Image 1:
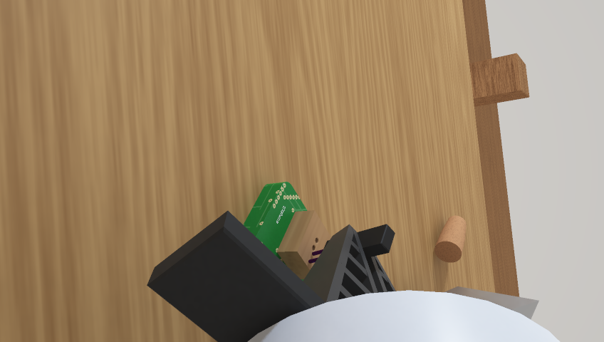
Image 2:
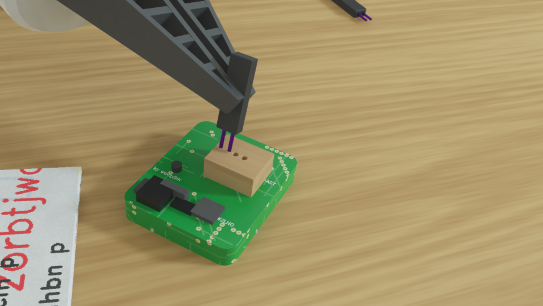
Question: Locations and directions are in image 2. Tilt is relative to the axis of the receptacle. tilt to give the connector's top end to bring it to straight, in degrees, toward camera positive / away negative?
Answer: +15.6°
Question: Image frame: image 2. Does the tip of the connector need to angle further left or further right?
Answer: Further right
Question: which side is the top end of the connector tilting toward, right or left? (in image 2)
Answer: right
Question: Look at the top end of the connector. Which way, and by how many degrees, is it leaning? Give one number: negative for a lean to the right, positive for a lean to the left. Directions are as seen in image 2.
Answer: -6.3°
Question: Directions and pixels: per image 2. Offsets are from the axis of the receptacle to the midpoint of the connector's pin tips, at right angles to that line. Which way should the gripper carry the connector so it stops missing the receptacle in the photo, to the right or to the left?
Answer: It should carry it to the right.
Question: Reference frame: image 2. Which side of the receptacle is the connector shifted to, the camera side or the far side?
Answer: The far side, 2.4 mm.
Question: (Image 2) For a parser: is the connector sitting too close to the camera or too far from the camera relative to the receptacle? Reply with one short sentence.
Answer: It is too far from the camera.
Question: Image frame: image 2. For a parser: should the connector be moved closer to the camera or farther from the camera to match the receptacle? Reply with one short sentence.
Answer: It should be moved closer to the camera.
